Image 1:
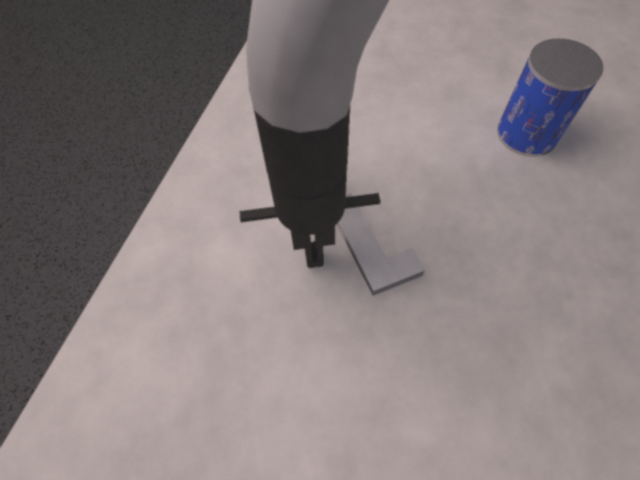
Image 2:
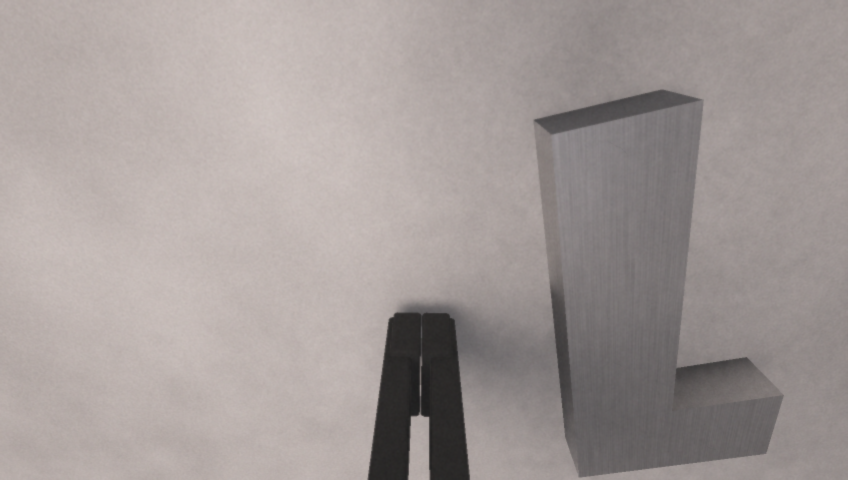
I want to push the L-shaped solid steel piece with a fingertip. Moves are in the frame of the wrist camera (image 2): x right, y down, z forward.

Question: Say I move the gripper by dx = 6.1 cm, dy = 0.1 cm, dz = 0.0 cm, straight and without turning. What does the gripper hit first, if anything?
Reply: The L-shaped solid steel piece

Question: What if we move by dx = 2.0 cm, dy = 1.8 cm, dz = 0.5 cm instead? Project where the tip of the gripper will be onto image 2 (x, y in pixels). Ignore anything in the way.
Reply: [485, 397]
